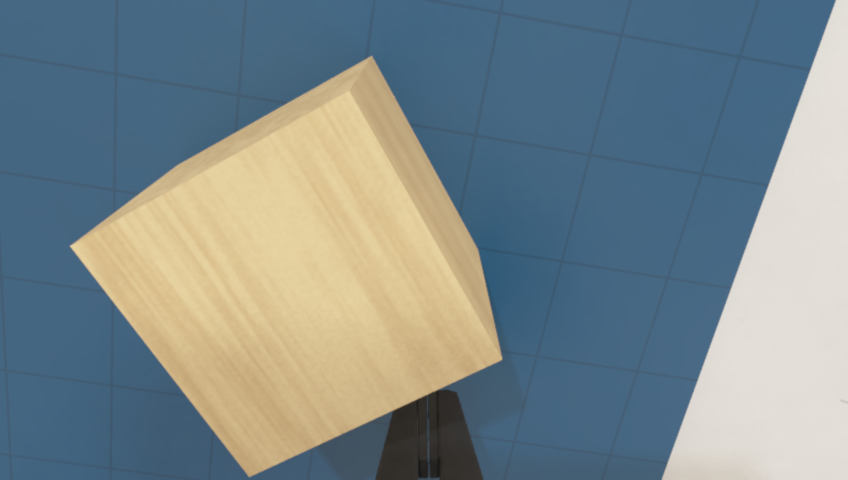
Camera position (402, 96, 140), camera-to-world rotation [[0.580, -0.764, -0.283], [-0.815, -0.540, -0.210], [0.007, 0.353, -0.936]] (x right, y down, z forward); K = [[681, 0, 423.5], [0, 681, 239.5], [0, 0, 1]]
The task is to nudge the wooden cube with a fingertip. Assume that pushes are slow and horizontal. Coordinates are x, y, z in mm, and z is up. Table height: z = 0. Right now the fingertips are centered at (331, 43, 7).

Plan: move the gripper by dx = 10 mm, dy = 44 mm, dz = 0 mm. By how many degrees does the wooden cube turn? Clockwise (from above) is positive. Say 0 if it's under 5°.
31

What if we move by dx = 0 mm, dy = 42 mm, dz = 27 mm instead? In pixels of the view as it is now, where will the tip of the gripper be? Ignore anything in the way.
(239, 368)

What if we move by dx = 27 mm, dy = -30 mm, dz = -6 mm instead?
(598, 368)

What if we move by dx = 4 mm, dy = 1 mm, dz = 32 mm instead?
(436, 479)
